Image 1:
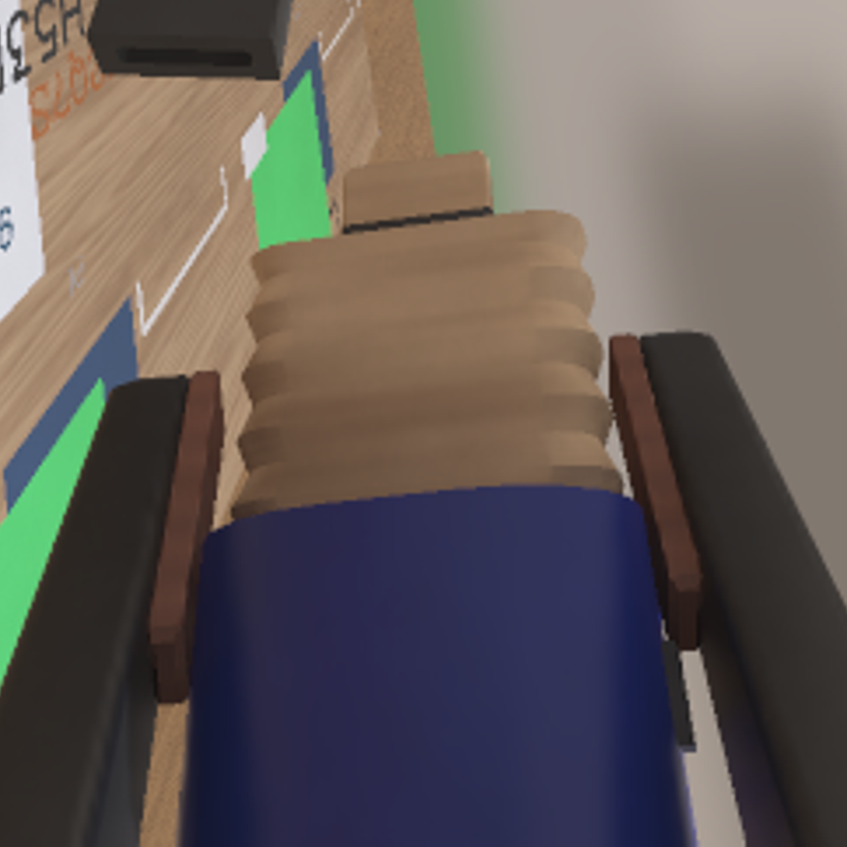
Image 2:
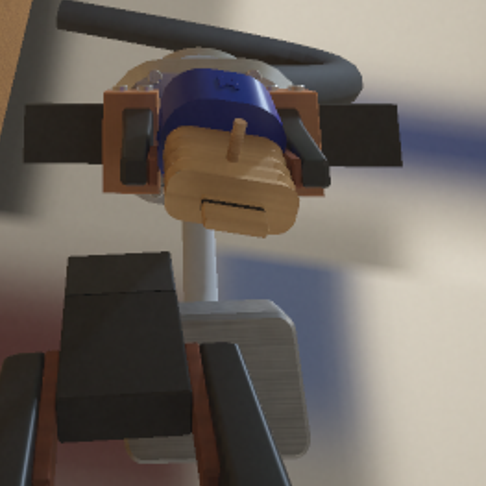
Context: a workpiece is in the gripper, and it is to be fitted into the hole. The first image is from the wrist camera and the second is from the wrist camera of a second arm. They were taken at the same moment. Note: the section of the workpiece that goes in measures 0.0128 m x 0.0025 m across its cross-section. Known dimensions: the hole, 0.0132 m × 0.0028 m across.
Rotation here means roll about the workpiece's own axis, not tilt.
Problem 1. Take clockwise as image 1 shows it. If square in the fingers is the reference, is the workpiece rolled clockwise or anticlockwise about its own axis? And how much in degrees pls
10° anticlockwise
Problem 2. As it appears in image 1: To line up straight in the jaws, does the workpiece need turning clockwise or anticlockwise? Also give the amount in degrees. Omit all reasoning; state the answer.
10° clockwise
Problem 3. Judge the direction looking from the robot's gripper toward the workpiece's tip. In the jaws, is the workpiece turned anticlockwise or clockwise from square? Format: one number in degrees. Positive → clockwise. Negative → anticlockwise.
-10
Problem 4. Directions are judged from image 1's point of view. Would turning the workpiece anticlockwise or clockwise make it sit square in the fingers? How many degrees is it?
10° clockwise
